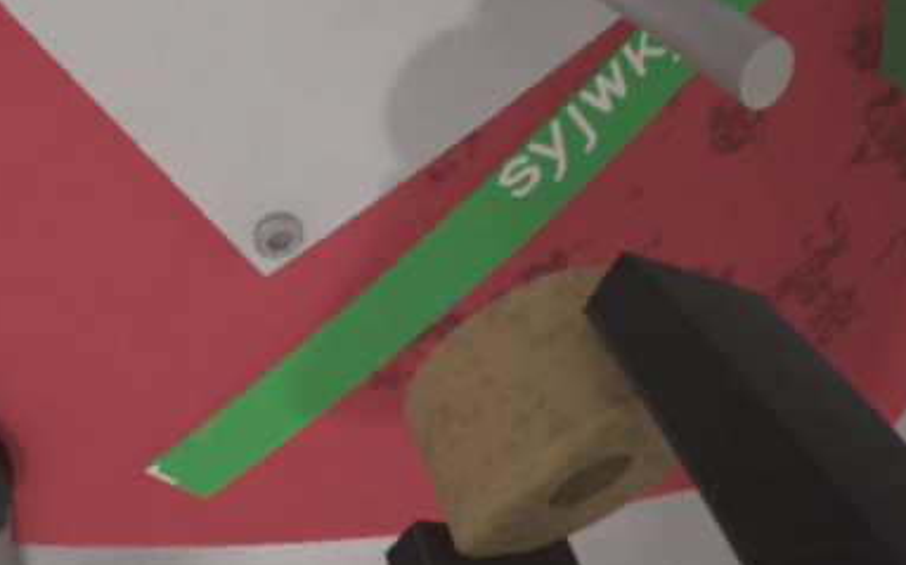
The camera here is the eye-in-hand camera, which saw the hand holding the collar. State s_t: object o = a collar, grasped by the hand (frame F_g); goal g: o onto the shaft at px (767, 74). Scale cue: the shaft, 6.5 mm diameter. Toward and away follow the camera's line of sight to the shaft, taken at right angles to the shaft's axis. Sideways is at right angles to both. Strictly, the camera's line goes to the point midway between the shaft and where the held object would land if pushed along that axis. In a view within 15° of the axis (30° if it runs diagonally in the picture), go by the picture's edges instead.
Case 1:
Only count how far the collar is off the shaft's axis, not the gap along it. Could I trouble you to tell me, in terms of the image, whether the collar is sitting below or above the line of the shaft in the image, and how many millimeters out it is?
Below, 30.4 mm
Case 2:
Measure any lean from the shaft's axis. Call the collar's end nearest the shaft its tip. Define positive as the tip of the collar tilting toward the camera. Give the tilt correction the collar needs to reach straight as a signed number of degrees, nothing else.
-7.6
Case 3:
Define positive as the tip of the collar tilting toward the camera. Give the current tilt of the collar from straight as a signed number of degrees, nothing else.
7.6
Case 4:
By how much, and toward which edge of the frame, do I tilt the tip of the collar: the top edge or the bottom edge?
4.3° toward the bottom edge
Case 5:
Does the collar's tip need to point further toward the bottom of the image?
Yes
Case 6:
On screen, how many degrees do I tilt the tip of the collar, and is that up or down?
4.3°, down
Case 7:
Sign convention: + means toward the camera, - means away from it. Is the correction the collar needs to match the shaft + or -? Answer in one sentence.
The correction is -.
